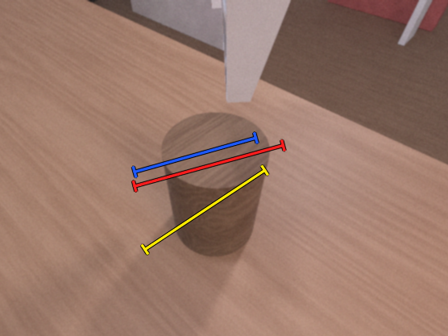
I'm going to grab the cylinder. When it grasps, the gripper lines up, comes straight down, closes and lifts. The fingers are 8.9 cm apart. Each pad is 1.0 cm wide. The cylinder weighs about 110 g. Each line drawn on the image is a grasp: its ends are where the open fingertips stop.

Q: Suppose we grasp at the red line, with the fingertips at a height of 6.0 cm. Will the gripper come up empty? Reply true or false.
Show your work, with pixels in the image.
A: Open fingertips: (134, 186) and (283, 145)
Way in: clear.
The fingers overlap it by 1.4 cm from their tips.
Width at the pads: 5.6 cm
Once gripped, the pads press on it head-on.
Weight: about 110 g
Center of mass: (214, 189), 0.0 cm horizontally from the middle of where it's gripped
The pads can hold that.
Answer: false
